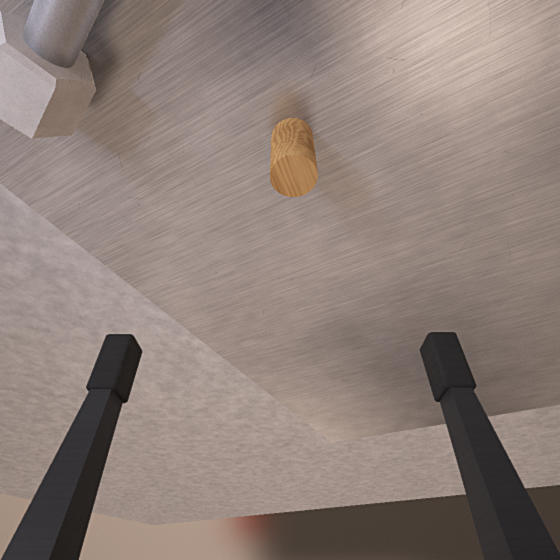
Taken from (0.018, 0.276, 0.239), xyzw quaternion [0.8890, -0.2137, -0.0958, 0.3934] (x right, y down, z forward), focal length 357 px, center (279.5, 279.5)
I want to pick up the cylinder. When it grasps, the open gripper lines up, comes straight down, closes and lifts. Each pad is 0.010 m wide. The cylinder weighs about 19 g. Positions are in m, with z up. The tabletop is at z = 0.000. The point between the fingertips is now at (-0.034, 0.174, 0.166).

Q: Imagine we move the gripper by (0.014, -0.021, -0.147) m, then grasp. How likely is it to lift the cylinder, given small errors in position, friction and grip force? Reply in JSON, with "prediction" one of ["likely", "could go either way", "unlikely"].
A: {"prediction": "could go either way"}

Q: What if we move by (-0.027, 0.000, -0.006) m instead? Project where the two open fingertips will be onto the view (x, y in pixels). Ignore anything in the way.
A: (94, 346) and (352, 344)

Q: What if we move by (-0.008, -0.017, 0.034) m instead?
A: (131, 455) and (435, 455)

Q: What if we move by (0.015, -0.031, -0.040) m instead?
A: (228, 295) and (444, 294)
